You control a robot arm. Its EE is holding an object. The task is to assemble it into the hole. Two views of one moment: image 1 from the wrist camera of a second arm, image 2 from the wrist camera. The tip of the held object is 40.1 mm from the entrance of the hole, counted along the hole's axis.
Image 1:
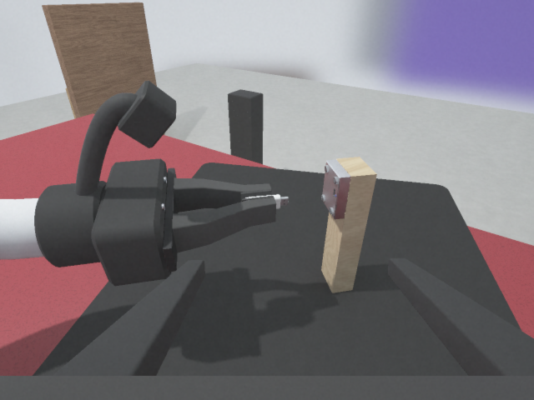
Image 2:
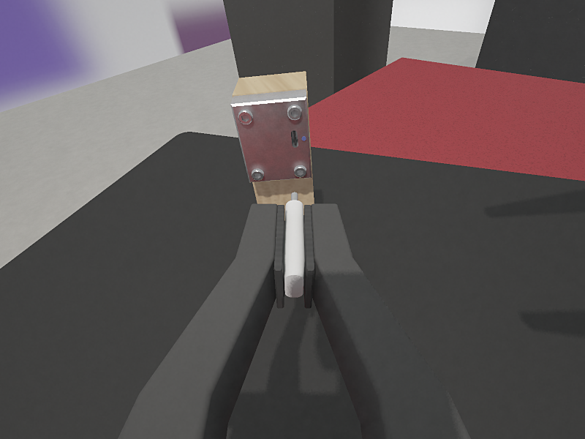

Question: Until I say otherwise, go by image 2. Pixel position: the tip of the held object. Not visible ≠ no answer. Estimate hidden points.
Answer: (294, 200)

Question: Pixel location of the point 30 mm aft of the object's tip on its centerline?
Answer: (294, 264)

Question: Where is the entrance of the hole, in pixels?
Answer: (294, 139)

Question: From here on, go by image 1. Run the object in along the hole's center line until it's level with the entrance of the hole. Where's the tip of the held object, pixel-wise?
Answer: (333, 196)

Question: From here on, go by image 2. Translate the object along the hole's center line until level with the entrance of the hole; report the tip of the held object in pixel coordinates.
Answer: (294, 145)

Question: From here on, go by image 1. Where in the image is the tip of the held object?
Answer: (287, 200)

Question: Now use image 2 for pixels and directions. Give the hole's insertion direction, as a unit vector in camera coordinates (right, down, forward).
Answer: [0.01, -0.69, 0.73]

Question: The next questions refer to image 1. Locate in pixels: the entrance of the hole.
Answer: (334, 193)

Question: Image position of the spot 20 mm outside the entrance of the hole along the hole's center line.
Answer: (311, 195)

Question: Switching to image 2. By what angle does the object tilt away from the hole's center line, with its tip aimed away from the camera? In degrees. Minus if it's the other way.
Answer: +0.8

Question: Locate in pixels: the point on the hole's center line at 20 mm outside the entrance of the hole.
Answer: (294, 163)

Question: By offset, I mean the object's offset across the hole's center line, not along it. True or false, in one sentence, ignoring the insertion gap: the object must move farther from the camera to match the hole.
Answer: False, it must not move farther from the camera.

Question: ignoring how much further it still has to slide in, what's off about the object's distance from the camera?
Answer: it's too far

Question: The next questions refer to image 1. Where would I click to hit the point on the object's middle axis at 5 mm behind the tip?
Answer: (282, 201)

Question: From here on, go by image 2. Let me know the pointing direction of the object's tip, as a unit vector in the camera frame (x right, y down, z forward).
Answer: [0.01, -0.68, 0.74]

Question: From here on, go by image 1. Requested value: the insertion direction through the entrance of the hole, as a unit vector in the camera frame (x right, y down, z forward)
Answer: [0.98, -0.10, 0.17]
